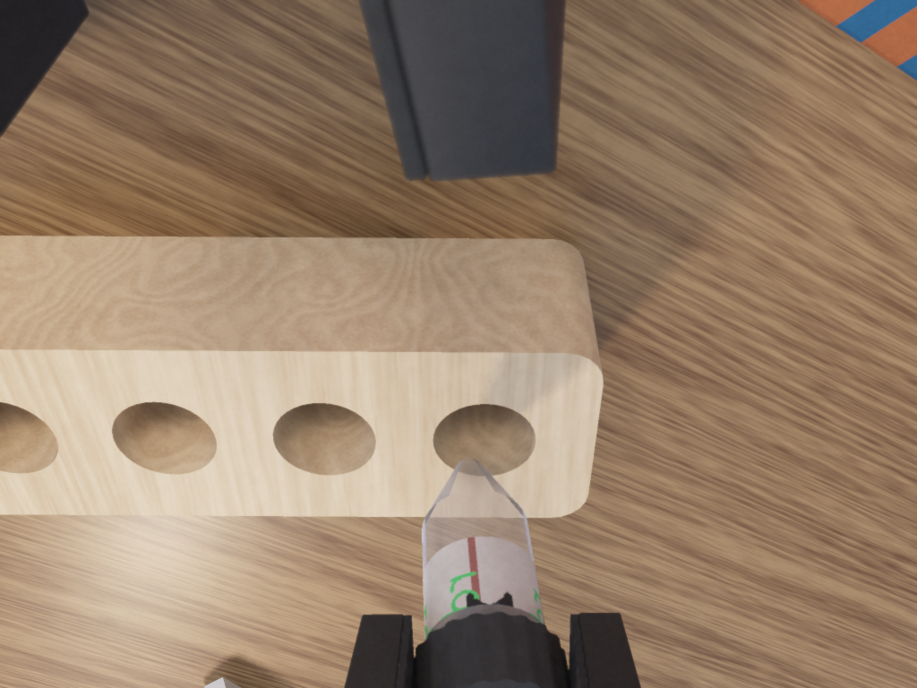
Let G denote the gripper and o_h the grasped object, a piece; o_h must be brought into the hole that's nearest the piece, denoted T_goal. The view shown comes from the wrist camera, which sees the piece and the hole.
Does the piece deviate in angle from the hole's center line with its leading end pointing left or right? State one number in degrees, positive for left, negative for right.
4
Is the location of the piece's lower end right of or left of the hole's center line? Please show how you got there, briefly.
Leading end at [468, 467], hole at [484, 441]
Gap along the axis ≈ 4.7 mm
Pushed straight in, it lands at [468, 451]
Its miss has a component of 15.8 px left
Scale that way ≈ 4.72 px/mm
Offset = 15.8 / 4.72 = 3.3 mm
Final answer: left
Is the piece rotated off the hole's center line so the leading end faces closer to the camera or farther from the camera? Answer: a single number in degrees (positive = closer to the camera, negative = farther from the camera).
-7
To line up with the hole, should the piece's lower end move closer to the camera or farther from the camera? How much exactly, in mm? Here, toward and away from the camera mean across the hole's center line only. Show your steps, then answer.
Leading end at [468, 467], hole at [484, 441]
Gap along the axis ≈ 4.7 mm
Pushed straight in, it lands at [468, 451]
Its miss has a component of 9.7 px farther from the camera
Scale that way ≈ 3.3 px/mm
Offset = 9.7 / 3.3 = 2.9 mm
Final answer: closer, 2.9 mm
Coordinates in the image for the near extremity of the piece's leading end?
[468, 458]
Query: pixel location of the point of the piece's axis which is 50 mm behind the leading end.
[488, 666]
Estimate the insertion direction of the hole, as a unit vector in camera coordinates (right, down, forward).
[0.00, -0.64, 0.77]
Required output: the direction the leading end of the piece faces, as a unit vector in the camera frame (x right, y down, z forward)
[-0.06, -0.54, 0.84]
